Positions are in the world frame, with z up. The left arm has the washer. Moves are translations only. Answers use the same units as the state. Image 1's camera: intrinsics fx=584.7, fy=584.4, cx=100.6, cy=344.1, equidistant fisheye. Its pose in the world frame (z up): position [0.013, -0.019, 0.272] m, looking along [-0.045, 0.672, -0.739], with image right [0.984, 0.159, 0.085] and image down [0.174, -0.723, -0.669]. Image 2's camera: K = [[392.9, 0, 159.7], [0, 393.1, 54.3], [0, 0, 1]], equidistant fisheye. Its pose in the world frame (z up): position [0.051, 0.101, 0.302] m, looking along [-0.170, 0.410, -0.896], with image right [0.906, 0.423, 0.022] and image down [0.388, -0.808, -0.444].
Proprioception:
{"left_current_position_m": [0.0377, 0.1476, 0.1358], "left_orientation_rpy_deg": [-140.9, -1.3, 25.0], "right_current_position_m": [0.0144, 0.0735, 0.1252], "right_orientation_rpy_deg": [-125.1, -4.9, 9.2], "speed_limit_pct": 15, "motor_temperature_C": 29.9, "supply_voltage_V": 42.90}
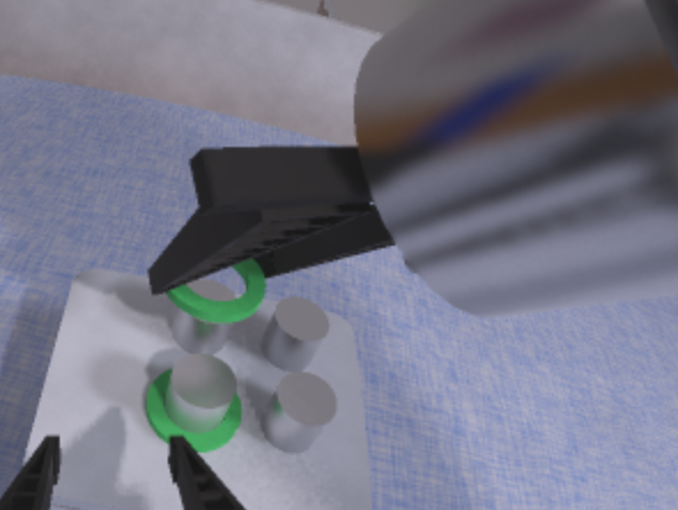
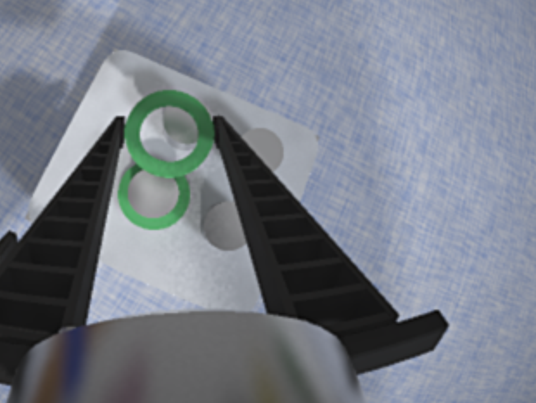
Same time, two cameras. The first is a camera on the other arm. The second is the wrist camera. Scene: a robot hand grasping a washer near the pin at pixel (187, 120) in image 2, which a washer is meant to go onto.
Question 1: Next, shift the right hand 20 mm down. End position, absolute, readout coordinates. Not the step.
[0.0144, 0.0735, 0.1052]
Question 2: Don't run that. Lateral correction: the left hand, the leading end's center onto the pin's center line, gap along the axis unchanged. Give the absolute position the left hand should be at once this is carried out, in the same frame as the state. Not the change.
[0.0413, 0.1626, 0.1369]
